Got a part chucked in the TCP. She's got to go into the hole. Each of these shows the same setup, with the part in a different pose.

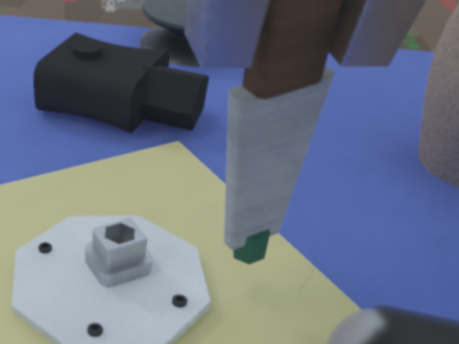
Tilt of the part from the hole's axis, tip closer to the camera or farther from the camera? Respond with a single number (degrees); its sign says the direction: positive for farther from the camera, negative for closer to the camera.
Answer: 4
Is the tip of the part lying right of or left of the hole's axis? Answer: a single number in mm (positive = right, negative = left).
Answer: 34.2
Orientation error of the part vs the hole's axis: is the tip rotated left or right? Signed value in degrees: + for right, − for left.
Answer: 5
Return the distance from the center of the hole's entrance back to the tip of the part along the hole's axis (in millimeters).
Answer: 0.6

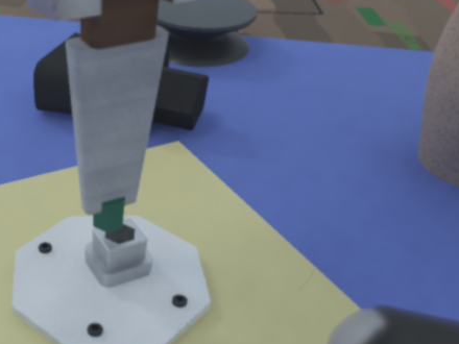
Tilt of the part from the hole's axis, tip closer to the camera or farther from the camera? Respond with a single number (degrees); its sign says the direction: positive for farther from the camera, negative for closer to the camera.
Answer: 0
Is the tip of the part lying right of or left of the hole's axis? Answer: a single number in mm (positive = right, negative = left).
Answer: -3.3
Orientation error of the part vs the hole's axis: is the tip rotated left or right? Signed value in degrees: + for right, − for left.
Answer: 0
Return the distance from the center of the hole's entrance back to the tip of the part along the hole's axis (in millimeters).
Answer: 5.3
